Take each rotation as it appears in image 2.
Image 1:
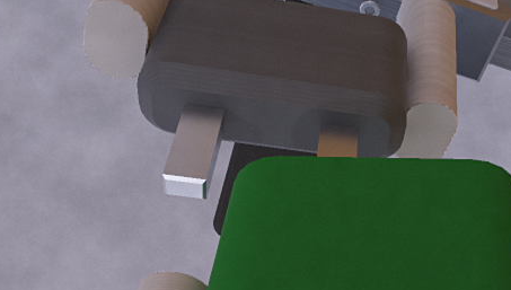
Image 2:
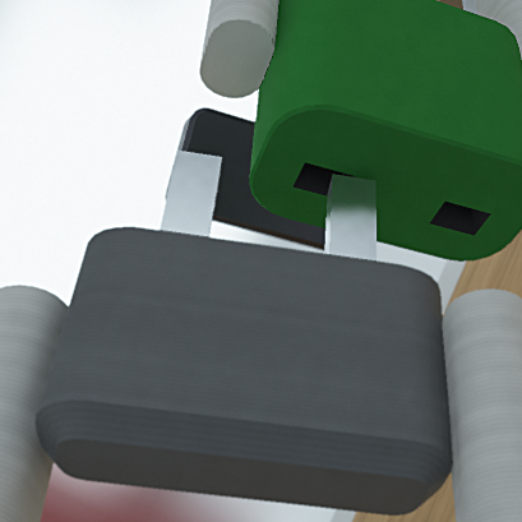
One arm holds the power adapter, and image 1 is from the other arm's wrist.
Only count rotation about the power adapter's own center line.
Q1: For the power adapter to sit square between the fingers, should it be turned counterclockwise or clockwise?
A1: counterclockwise
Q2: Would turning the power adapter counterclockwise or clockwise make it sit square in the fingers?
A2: counterclockwise
